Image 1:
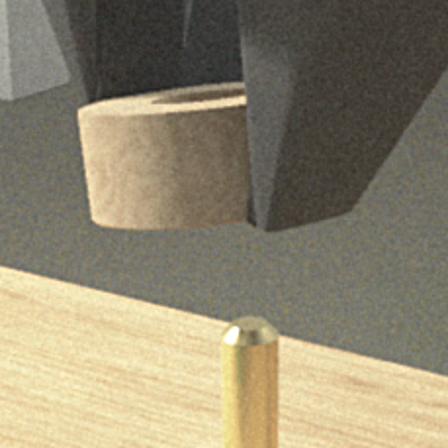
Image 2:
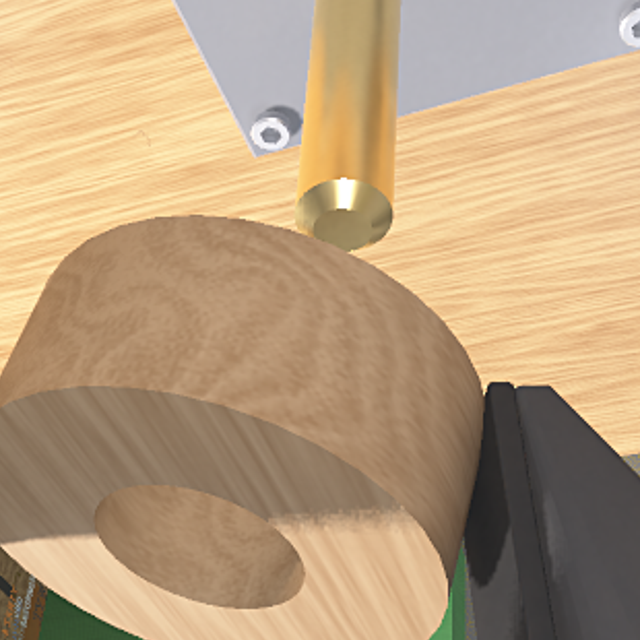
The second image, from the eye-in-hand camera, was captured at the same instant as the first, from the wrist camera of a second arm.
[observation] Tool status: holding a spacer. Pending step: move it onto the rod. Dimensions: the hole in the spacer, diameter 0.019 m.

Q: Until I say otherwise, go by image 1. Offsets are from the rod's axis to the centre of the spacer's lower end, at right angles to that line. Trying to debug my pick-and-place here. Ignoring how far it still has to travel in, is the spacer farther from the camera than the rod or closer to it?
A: Farther

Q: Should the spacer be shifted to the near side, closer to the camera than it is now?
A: Yes

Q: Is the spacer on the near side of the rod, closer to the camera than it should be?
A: No

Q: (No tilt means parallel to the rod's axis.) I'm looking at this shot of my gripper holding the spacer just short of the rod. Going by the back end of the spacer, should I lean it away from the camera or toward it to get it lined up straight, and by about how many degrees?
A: Toward the camera, 9°

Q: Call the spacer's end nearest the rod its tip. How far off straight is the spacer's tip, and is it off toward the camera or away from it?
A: 9°, toward the camera

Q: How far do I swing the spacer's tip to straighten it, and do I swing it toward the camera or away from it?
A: 9°, away from the camera

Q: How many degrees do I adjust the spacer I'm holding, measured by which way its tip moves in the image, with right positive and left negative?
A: -6°

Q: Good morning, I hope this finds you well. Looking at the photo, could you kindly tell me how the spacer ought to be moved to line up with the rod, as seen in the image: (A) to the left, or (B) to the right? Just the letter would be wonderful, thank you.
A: B

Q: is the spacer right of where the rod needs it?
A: no

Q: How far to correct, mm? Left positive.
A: -5.1 mm
